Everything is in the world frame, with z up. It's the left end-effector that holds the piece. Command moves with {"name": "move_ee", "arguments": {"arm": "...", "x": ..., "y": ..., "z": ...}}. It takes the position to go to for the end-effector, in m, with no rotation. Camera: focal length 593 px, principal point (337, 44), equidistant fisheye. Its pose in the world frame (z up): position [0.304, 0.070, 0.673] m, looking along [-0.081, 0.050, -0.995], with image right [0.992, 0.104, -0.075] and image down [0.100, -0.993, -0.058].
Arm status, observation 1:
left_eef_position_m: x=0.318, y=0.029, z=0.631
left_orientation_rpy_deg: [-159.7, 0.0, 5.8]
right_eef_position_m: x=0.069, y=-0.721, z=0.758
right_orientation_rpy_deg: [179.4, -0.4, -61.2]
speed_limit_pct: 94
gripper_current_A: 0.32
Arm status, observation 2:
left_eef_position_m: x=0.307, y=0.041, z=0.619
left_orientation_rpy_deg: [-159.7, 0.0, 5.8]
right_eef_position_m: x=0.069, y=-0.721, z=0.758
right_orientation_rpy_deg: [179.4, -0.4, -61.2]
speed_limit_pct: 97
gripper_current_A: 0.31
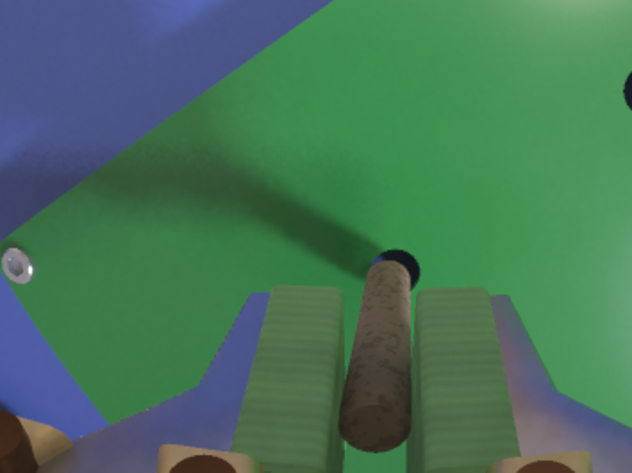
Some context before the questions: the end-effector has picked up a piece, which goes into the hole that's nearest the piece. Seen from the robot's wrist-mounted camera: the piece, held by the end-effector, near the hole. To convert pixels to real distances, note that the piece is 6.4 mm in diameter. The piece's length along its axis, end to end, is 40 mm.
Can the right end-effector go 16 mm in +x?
{"name": "move_ee", "arguments": {"arm": "right", "x": 0.085, "y": -0.721, "z": 0.758}}

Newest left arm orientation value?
[-159.7, 0.0, 5.8]

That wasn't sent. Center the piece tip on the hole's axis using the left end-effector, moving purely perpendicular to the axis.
{"name": "move_ee", "arguments": {"arm": "left", "x": 0.308, "y": 0.041, "z": 0.619}}

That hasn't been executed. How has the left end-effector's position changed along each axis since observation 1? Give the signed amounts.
x=-0.011, y=0.012, z=-0.012
